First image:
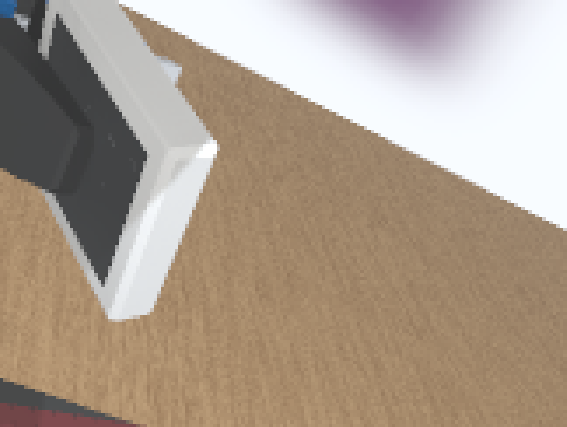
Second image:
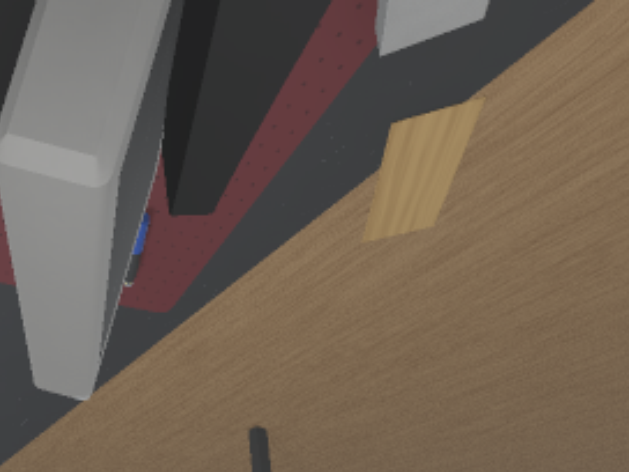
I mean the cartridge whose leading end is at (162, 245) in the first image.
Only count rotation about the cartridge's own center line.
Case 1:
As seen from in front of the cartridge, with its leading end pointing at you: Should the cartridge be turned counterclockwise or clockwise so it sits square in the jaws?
clockwise

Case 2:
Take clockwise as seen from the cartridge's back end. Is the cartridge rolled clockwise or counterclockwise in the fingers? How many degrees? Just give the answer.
clockwise, 17.9°

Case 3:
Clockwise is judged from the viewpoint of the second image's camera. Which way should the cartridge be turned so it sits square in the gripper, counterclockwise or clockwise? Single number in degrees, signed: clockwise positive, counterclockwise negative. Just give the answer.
-17.9

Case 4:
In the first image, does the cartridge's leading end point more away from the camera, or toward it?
toward

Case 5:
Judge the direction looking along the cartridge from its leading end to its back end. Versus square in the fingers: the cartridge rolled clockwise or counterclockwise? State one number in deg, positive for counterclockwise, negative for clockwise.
17.9
